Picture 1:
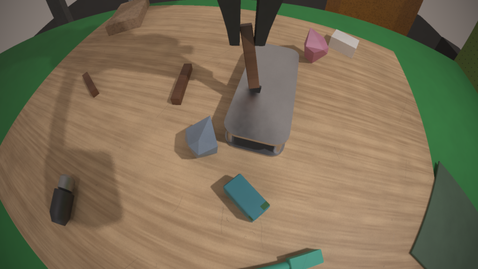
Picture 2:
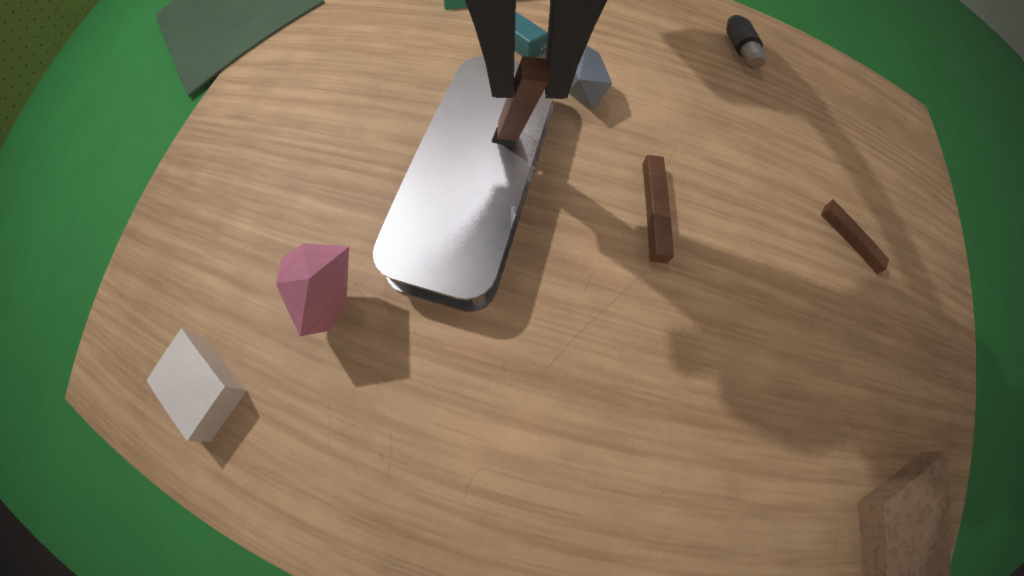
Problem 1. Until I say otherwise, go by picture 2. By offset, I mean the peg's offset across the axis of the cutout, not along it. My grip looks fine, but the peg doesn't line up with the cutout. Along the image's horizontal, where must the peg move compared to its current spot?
To the left of it.
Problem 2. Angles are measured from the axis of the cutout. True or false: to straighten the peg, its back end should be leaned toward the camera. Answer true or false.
false
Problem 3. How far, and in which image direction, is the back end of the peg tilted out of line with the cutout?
9° to the right
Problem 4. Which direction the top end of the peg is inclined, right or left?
It is inclined to the right.
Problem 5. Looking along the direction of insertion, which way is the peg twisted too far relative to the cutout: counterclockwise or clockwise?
counterclockwise
